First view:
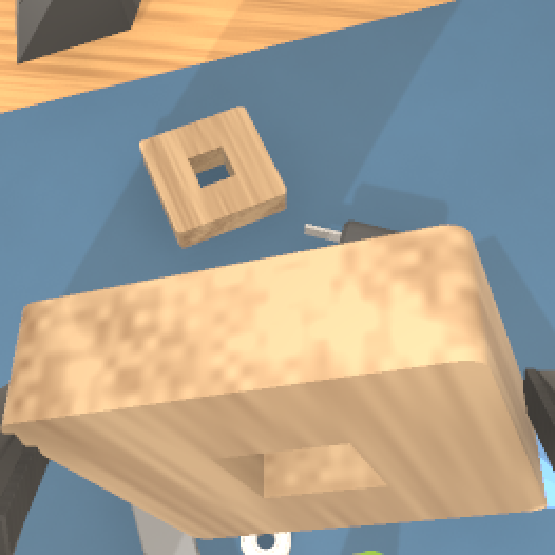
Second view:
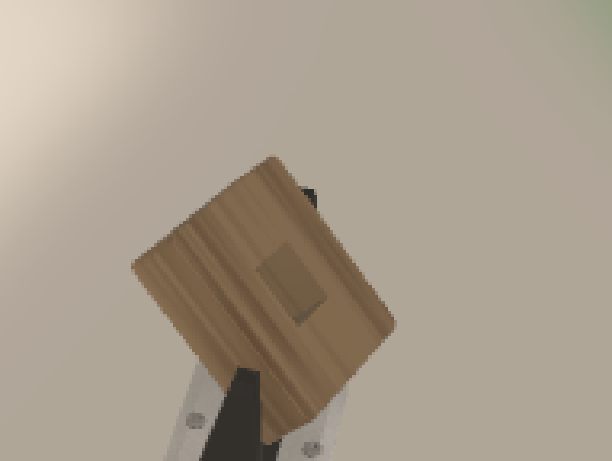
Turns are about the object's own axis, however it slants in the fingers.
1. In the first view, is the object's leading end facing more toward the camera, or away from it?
Away

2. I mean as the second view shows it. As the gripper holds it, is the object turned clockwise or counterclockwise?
Clockwise
